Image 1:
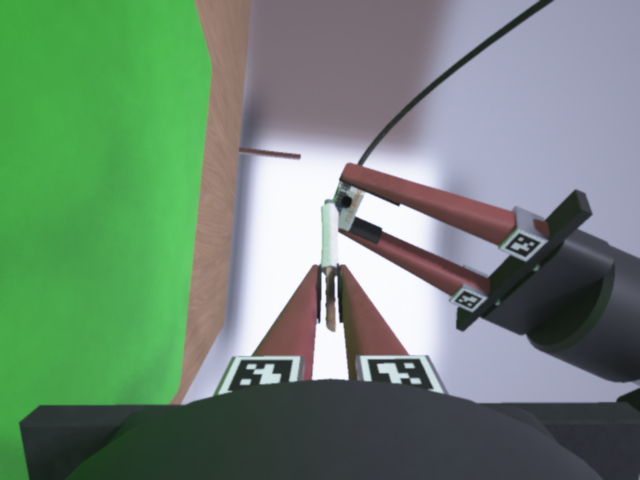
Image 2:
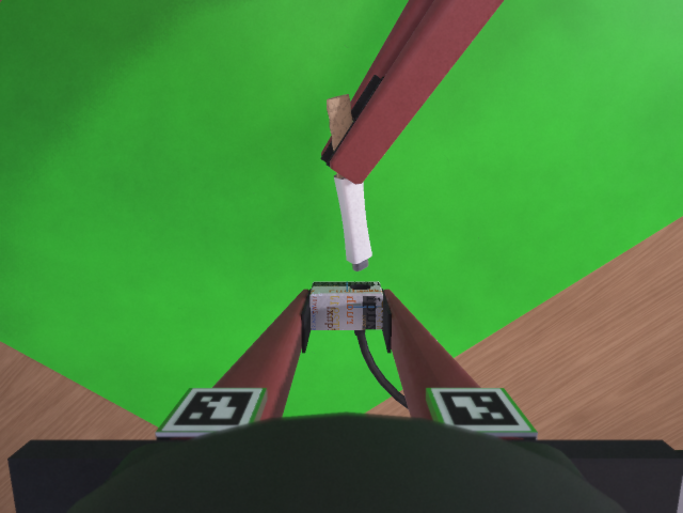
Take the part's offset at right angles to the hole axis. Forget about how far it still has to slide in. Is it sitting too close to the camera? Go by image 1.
Yes
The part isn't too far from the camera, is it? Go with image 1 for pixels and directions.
No, it isn't.
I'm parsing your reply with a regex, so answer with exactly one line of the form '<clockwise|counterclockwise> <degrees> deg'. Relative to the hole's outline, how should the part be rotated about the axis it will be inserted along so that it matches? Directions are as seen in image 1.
clockwise 36 deg
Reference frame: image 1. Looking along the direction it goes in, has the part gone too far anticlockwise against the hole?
Yes
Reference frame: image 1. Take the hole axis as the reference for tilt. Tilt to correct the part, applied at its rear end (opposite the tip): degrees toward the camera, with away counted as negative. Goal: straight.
9°
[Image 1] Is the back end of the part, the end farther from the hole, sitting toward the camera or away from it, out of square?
Away from it
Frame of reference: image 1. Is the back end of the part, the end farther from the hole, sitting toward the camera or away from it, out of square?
Away from it
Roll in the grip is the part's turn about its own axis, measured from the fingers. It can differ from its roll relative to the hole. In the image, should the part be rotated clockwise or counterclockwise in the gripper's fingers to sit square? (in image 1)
clockwise
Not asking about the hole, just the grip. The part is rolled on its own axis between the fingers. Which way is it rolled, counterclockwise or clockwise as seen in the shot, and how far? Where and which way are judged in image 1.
Counterclockwise, 21°
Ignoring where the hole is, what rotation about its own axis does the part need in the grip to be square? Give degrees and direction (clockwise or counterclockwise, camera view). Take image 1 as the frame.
21° clockwise
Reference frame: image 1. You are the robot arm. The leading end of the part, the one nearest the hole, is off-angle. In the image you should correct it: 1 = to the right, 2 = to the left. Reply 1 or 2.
1
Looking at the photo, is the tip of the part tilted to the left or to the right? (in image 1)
To the left.
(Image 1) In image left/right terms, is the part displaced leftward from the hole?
Yes
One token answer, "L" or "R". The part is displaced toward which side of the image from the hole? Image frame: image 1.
L
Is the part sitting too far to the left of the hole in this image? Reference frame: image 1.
Yes
